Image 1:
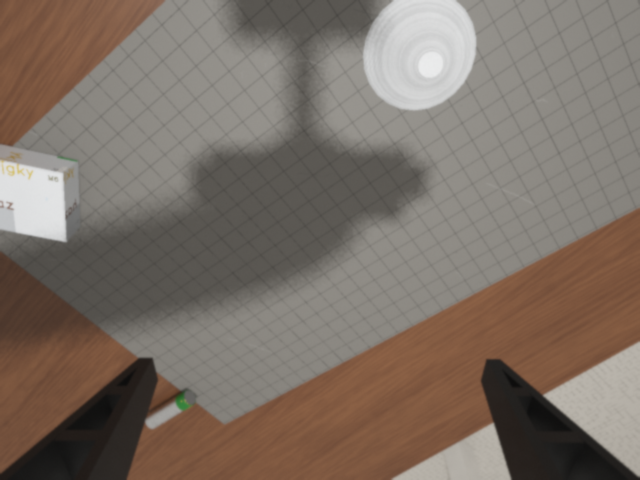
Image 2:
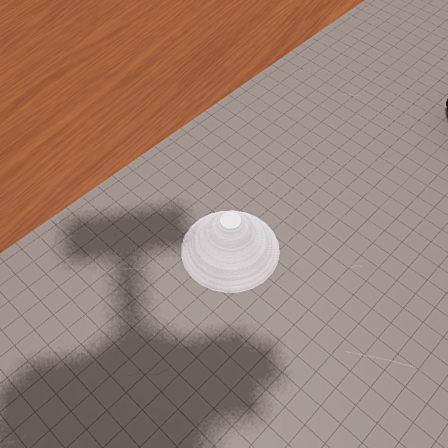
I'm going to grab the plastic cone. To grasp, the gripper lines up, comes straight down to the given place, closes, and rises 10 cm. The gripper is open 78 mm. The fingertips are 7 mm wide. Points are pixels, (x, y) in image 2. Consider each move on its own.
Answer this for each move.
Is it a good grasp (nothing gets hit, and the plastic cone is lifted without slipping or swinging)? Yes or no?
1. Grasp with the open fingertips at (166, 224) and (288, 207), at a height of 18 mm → No
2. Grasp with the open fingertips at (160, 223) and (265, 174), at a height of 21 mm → No
